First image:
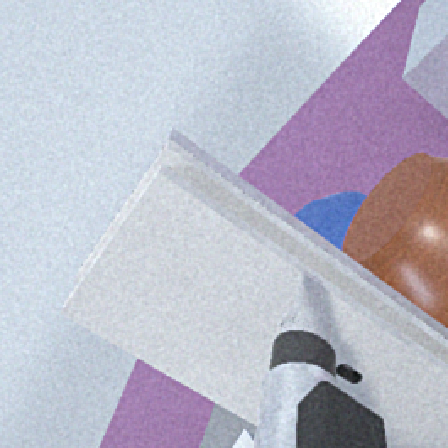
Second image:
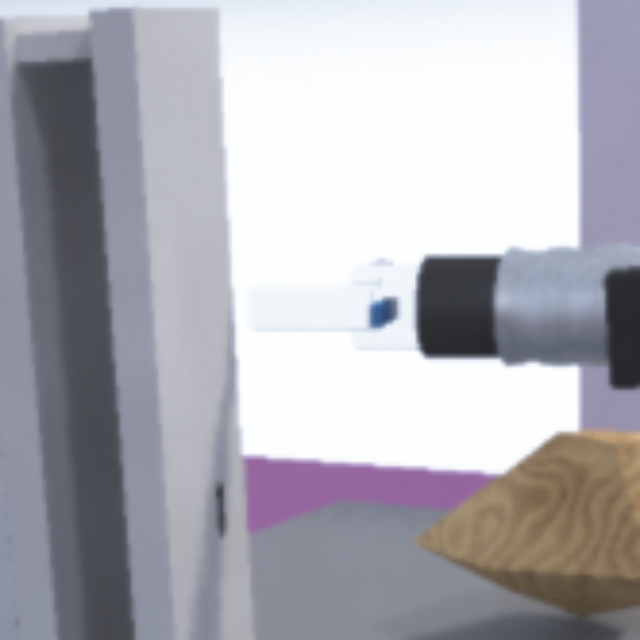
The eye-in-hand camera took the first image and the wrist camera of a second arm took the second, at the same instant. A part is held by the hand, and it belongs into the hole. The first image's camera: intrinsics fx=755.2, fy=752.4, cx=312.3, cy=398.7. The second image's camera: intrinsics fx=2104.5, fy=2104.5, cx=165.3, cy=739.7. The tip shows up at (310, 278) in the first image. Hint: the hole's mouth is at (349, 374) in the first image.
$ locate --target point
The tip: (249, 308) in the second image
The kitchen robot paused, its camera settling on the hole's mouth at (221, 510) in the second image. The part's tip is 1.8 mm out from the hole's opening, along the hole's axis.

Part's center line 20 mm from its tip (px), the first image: (306, 338)
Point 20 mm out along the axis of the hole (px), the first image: (356, 426)
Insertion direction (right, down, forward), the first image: [-0.04, -0.61, 0.79]
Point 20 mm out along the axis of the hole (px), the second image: (372, 508)
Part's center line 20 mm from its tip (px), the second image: (392, 307)
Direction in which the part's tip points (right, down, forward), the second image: [-0.92, -0.08, 0.40]
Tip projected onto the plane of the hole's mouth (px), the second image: (236, 308)
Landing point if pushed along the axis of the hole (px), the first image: (310, 275)

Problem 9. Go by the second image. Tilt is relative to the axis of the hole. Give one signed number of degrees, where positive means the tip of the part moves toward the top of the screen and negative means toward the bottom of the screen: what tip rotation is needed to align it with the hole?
-2

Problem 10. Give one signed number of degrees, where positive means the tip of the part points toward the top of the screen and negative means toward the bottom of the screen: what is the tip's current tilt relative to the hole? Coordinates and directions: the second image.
2

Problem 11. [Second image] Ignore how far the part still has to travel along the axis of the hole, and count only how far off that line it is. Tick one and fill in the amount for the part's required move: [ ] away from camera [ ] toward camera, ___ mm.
Toward camera, 10.8 mm

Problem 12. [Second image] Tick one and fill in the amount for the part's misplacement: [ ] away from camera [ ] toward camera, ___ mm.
Away from camera, 10.8 mm

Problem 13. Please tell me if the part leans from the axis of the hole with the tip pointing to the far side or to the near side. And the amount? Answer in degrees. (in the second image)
Far side, 9 degrees

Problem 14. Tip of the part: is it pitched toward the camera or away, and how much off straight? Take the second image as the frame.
Away, 9°

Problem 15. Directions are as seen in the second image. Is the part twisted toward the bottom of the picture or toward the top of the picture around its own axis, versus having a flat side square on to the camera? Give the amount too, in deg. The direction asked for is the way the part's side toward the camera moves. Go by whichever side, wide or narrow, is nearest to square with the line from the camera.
Can't tell exactly from this view: probably between 5 degrees up and 35 degrees down. A closer look or another angle would help.

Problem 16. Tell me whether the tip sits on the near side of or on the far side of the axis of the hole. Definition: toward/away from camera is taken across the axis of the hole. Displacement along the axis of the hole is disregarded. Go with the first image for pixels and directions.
Near side
